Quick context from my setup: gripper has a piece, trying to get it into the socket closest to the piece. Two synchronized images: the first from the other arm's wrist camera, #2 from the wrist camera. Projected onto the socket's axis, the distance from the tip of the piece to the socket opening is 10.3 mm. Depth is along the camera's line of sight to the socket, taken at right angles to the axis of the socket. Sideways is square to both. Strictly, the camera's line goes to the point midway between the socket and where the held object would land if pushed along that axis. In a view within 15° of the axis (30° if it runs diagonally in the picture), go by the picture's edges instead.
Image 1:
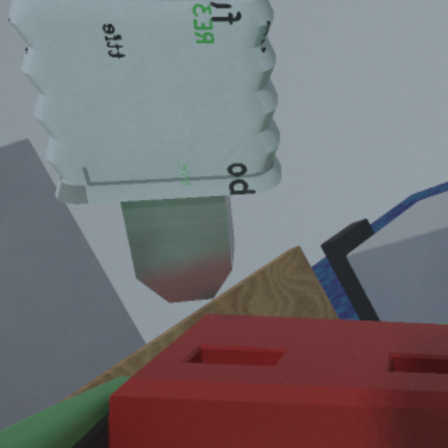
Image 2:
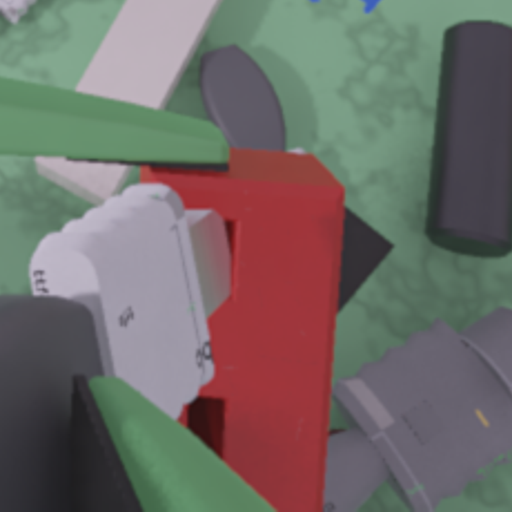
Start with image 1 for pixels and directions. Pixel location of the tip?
x=192, y=294
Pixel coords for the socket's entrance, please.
x=236, y=355
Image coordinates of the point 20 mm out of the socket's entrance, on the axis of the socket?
x=241, y=235
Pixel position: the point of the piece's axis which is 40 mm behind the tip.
x=158, y=68
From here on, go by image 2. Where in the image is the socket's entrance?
x=215, y=259
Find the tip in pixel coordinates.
x=218, y=239
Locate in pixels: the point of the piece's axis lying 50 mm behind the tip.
x=80, y=356
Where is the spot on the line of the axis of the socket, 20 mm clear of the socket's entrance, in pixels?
x=233, y=304
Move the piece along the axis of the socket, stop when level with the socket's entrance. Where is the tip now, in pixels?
x=209, y=219
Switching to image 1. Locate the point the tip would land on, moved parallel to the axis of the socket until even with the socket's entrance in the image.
x=190, y=356
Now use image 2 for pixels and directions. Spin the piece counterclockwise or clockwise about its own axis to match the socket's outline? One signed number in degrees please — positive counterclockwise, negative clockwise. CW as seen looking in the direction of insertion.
-15
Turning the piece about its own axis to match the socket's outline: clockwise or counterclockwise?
clockwise
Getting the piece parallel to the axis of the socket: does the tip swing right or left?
left
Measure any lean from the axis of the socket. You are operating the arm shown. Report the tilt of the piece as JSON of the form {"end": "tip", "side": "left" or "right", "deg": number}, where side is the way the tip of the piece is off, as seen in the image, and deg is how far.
{"end": "tip", "side": "right", "deg": 26}
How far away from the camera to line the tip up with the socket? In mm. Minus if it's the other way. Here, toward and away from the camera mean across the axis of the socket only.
7.1
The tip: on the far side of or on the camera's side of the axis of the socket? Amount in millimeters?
camera's side, 7.1 mm
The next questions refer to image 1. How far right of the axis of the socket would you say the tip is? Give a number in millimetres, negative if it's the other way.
-7.2
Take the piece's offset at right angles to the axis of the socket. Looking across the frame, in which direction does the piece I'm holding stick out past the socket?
To the left.
